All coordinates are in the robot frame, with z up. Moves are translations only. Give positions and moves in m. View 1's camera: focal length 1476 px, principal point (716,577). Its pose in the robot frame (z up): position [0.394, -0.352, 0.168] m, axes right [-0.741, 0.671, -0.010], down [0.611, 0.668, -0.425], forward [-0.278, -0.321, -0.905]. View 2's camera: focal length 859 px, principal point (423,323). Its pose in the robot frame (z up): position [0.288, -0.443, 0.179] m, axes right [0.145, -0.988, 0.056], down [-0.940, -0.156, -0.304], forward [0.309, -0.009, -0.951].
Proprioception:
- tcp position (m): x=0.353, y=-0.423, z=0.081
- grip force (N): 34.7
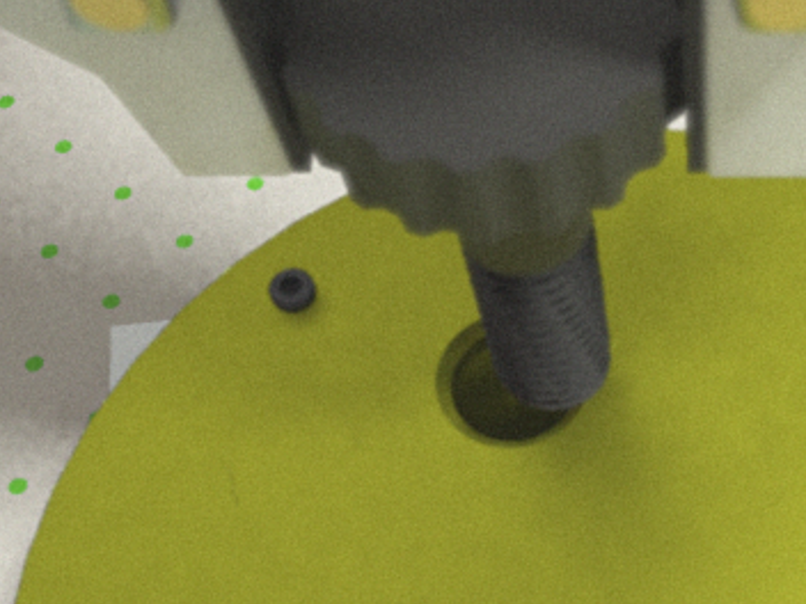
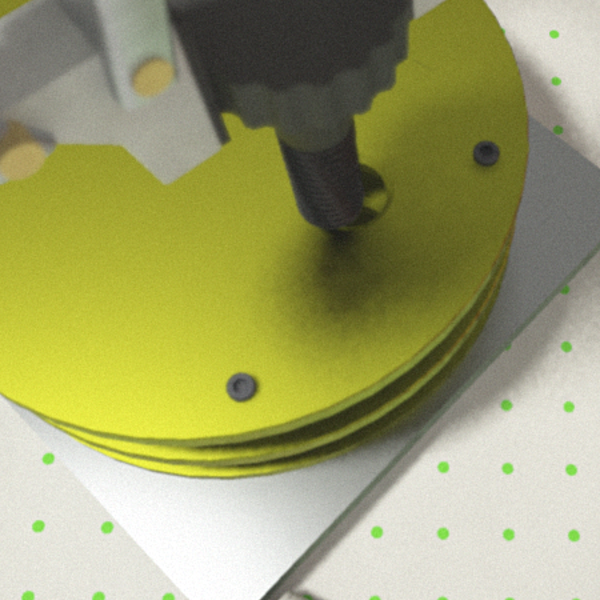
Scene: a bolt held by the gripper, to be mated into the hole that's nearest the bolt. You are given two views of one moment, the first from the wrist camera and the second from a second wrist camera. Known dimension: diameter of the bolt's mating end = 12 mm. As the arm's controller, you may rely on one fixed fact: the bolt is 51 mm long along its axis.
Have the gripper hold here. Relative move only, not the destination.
x=0.000, y=0.000, z=0.000
